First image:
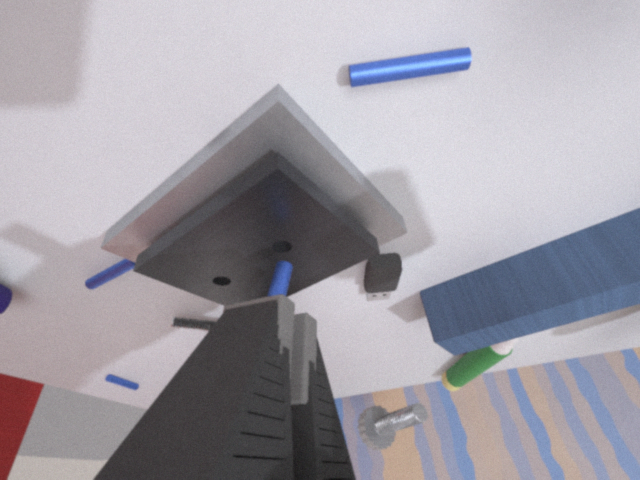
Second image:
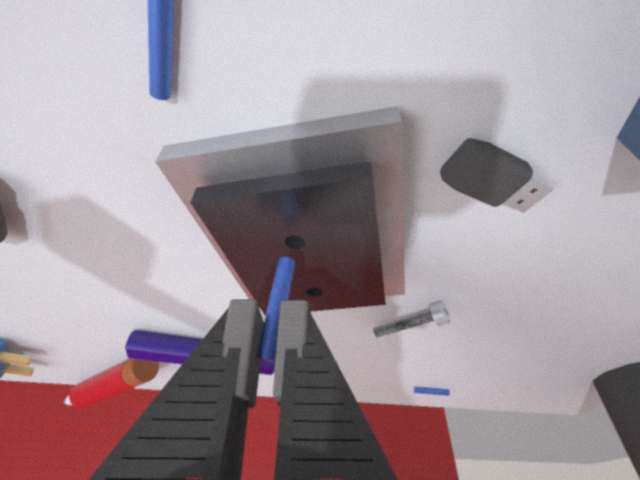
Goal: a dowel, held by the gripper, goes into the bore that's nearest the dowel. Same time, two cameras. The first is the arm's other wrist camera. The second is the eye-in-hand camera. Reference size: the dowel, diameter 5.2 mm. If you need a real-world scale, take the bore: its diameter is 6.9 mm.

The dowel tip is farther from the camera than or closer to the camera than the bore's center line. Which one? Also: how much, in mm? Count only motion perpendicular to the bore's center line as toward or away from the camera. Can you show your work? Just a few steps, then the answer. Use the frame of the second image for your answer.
The second image: tip at [287, 261], bore at [294, 242]
The first image: tip at [284, 265], bore at [282, 247]
Let g be the gap along the axis, d the offset away from the second image's camera, and s the offset to the right in the second image
s ≈ -1.9 mm
In the second image it looks 5.9 mm out along the axis: 0.76 g + 0.65 d + 0.01 s = 5.9
In the first image it looks 0.7 mm across the axis (right is positive): -0.91 d + 0.41 s = 0.7
Solving: g = 9.2 mm, d = -1.6 mm
Final answer: closer, 1.6 mm
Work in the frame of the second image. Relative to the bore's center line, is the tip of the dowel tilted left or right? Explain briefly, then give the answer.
Tip at [287, 261]
20 mm back along its center line: [273, 325]
If it were straight, that would be at [281, 320]
The difference has a component of 7.9 px left
At about 3.69 px/mm, that's 7.9 / 3.69 = 2.1 mm
Its tail end leans asin(2.1 / 20) = 6° that way, so its tip points right
Final answer: right
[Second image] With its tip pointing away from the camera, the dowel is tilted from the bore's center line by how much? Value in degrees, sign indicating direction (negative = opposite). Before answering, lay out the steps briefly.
Tip at [287, 261]
20 mm back along its center line: [273, 325]
If it were straight, that would be at [281, 320]
The difference has a component of 7.0 px farther from the camera
At about 1.71 px/mm, that's 7.0 / 1.71 = 4.1 mm
Its tail end leans asin(4.1 / 20) = 12° that way, so its tip points closer to the camera
Final answer: -12
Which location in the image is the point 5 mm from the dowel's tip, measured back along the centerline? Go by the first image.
[281, 279]
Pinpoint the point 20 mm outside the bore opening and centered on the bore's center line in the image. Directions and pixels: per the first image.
[283, 300]
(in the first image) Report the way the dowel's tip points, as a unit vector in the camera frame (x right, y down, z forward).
[0.13, -0.77, 0.63]
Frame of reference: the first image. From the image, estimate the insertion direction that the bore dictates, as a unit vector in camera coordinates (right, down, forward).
[-0.10, -0.79, 0.60]
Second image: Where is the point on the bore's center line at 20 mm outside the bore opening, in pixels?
[290, 294]
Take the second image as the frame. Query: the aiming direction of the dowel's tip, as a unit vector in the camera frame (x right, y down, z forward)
[0.14, -0.86, 0.50]
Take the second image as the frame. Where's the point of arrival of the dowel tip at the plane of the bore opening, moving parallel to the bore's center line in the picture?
[289, 238]
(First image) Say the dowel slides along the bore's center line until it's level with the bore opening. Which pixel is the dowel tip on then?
[283, 242]
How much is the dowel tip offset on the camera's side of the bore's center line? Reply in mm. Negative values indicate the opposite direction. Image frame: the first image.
2.3
